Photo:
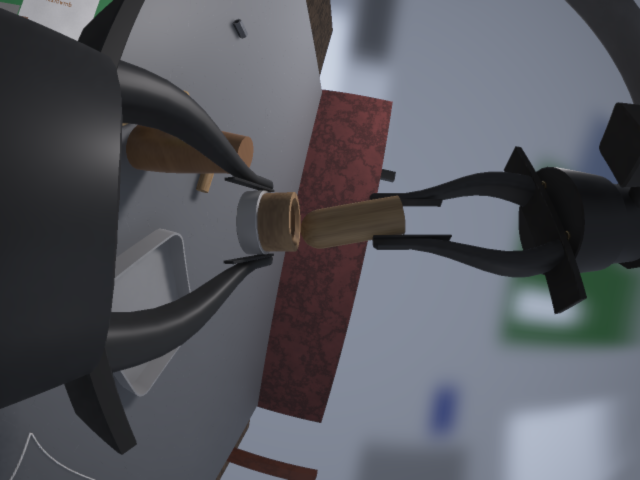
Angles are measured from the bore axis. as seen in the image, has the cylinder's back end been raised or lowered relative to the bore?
it's been raised.
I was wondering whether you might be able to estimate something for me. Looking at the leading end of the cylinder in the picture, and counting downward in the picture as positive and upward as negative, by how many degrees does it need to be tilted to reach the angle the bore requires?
-9.5°
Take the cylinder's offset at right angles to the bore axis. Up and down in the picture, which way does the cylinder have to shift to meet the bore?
Up
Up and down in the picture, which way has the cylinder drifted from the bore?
Down
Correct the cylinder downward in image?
No
